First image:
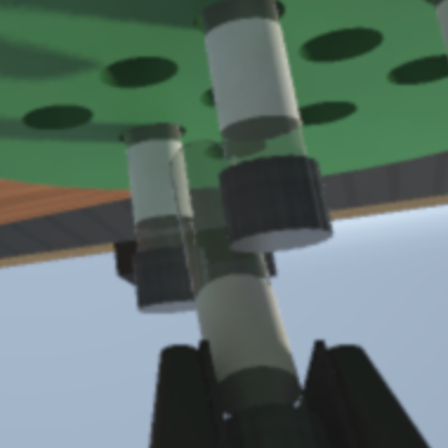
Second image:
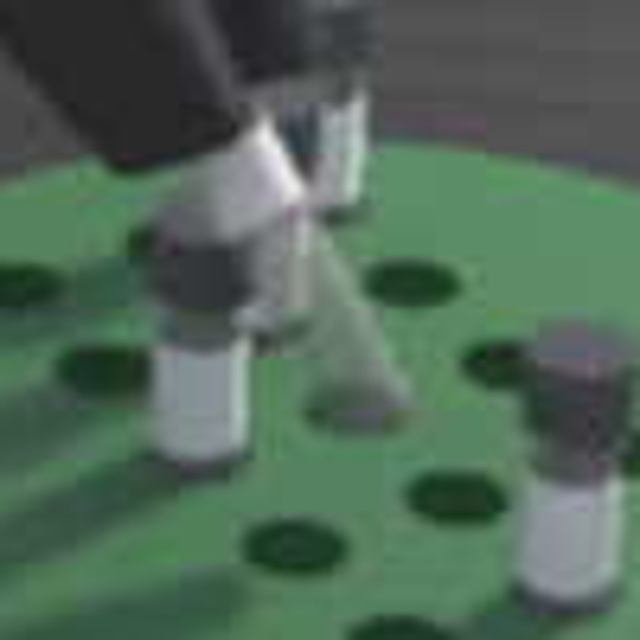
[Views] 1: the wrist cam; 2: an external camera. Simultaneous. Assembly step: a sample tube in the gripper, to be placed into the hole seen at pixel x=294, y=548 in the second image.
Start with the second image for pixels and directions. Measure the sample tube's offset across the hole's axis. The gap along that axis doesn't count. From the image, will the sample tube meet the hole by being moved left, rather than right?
Yes

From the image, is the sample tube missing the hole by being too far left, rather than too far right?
No

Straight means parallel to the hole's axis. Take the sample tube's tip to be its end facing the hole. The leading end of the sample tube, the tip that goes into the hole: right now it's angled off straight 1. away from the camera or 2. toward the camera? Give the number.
2

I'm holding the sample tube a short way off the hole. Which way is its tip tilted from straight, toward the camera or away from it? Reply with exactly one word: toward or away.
toward

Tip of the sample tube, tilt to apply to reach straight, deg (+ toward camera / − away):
-10°

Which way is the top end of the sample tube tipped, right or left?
It's tipped left.

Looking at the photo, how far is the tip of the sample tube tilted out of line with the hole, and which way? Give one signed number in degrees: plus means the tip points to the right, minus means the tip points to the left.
30°

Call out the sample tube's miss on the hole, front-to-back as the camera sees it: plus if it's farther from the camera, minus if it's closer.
+5.7 mm

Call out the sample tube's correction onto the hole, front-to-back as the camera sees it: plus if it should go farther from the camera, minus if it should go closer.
-5.7 mm

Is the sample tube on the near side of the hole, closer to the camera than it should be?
No
